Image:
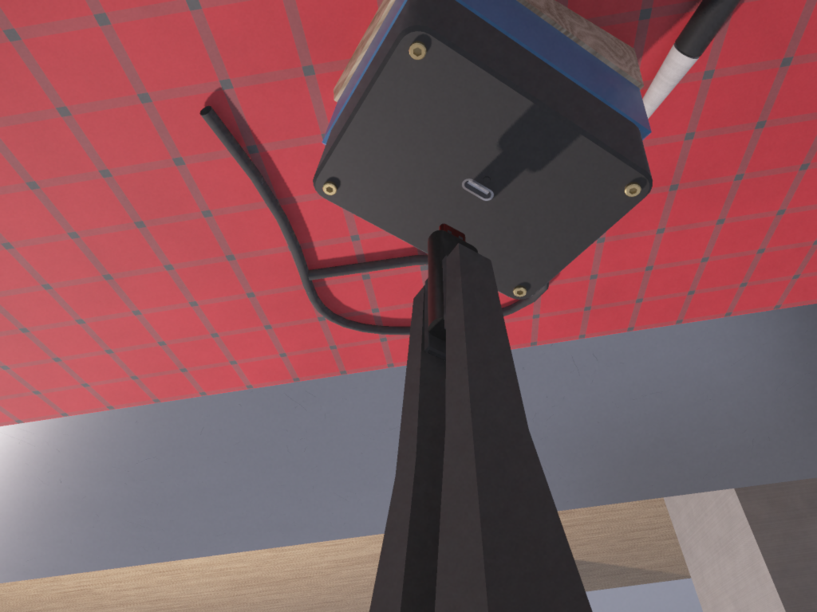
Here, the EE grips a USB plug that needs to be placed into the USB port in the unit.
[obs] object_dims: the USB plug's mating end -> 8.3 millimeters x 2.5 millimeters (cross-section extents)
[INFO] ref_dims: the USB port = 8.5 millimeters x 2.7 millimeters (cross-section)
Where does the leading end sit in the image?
(452,231)

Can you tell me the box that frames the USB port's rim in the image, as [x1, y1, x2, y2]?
[464, 180, 491, 198]

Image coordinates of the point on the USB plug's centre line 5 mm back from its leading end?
(452,241)

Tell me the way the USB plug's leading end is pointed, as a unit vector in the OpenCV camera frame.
[0.02, -0.66, 0.75]

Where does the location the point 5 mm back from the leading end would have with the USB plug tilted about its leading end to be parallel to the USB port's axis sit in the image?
(451,242)

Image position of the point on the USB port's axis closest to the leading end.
(476,203)

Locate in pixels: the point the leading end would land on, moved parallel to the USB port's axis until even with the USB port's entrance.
(453,217)

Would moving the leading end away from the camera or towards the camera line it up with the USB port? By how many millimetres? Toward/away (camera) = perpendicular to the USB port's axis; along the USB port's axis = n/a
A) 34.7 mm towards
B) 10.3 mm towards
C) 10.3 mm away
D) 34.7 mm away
B

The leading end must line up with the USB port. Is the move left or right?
right

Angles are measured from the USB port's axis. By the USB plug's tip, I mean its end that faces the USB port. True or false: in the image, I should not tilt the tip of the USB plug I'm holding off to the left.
True

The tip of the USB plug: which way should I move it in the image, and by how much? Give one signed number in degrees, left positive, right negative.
-5°

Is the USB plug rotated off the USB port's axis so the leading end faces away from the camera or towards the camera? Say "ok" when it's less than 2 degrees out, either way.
away
